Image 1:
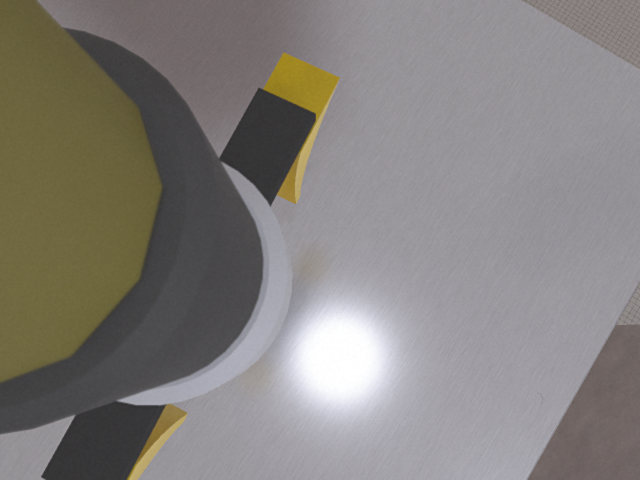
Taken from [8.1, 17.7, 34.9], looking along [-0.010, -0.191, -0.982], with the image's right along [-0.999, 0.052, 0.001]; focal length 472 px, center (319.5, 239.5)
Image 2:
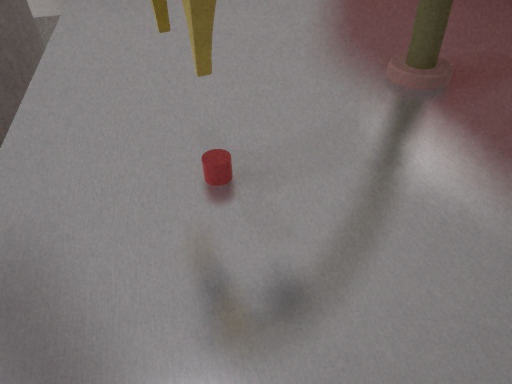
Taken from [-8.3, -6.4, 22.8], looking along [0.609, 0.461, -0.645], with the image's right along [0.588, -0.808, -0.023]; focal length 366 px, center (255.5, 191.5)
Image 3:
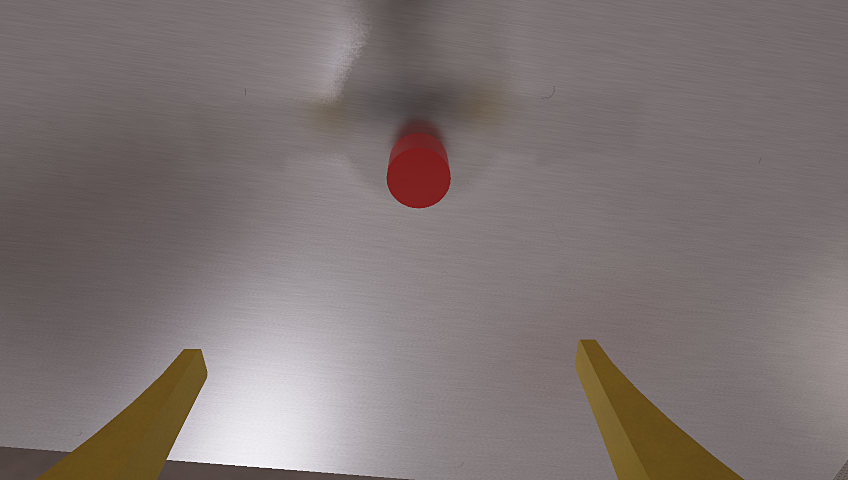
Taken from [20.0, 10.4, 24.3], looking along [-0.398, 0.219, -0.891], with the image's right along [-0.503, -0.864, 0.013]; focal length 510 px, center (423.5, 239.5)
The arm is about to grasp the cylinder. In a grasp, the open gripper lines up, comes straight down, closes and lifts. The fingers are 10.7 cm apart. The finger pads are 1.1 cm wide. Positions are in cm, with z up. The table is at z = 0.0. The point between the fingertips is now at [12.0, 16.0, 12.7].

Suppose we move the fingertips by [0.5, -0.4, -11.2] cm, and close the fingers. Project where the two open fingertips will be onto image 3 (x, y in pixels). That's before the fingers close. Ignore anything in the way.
[290, 194] and [513, 189]

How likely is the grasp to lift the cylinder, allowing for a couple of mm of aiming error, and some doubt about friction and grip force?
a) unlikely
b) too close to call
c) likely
b

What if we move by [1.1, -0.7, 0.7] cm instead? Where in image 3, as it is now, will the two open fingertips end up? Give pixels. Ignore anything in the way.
[184, 340] and [590, 330]

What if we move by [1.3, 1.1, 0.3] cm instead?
[138, 353] and [525, 344]

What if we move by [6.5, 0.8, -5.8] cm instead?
[122, 129] and [434, 122]

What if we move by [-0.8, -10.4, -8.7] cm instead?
[497, 125] and [763, 119]

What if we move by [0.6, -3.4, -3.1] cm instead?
[308, 241] and [640, 233]

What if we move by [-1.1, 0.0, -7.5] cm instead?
[286, 261] and [537, 255]

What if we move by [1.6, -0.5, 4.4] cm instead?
[83, 447] and [629, 433]
